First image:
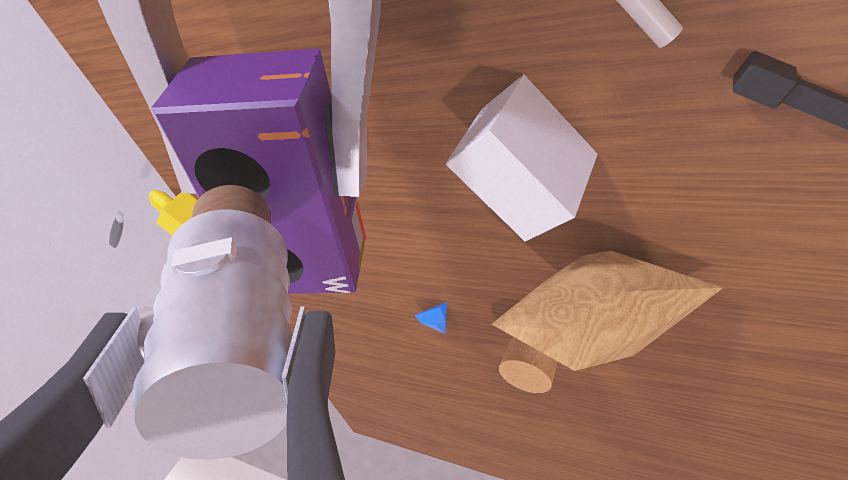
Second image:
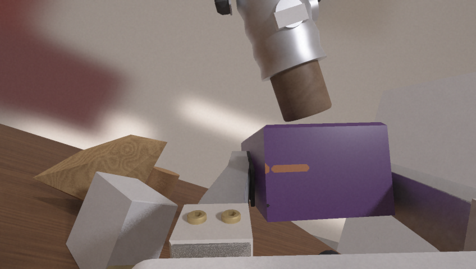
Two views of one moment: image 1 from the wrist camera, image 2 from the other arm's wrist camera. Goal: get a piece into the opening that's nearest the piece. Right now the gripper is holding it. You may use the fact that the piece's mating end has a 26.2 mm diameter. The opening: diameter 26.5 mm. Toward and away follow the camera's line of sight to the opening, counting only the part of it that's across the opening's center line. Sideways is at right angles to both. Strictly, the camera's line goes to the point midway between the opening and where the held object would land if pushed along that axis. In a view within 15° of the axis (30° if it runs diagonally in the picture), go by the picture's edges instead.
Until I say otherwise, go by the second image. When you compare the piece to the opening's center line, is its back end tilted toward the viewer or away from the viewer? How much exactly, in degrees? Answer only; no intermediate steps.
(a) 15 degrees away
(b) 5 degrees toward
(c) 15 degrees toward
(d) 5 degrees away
c
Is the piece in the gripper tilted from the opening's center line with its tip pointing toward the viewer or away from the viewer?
Away
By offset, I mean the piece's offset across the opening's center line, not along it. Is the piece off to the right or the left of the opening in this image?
The left
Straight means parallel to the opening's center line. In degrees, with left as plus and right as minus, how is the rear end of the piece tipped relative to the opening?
+14°
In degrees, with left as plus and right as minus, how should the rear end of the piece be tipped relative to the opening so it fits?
-14°
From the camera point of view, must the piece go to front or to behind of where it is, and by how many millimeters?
To front, 8.3 mm
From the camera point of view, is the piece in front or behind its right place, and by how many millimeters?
Behind, 8.3 mm
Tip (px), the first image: (233, 216)
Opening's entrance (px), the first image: (232, 178)
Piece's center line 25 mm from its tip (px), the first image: (229, 257)
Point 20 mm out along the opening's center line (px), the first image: (213, 217)
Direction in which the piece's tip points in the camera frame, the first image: [-0.25, -0.55, 0.80]
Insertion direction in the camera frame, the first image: [0.05, -0.71, 0.70]
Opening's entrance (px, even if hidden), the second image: (315, 130)
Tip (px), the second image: (307, 114)
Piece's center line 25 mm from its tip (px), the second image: (293, 69)
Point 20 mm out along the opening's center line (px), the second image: (312, 91)
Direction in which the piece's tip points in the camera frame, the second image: [0.33, 0.94, 0.09]
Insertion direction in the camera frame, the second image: [0.03, 1.00, -0.09]
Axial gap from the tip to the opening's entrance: 0.99 cm
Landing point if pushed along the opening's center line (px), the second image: (308, 132)
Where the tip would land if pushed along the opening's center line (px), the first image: (241, 197)
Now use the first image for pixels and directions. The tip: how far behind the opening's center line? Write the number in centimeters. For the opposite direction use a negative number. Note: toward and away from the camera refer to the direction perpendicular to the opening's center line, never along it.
+0.71
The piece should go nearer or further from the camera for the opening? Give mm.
Nearer, 7.1 mm.
